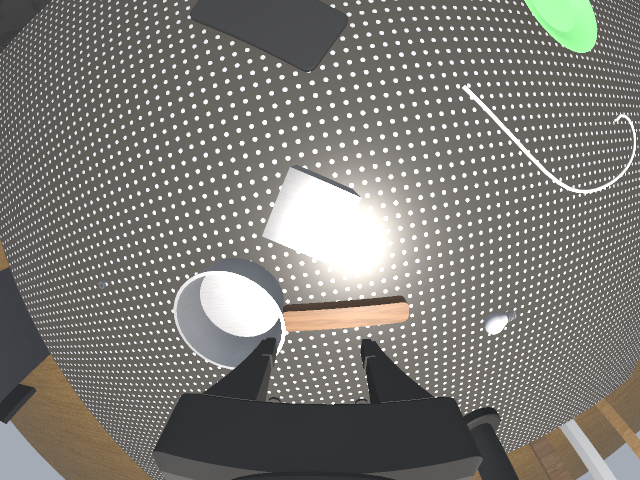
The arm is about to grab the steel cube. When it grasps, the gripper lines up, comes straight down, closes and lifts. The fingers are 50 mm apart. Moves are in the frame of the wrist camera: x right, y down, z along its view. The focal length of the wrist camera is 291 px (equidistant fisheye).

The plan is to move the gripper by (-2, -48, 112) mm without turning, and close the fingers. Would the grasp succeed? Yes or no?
No

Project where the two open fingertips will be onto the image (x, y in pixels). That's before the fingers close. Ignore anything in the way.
(290, 255) and (343, 255)

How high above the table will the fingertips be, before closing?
17 mm

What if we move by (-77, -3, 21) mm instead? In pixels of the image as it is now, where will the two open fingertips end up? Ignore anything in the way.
(176, 322) and (241, 329)

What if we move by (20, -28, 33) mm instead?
(311, 290) and (384, 290)

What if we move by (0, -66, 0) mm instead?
(274, 233) and (362, 234)

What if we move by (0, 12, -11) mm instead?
(274, 370) and (362, 371)
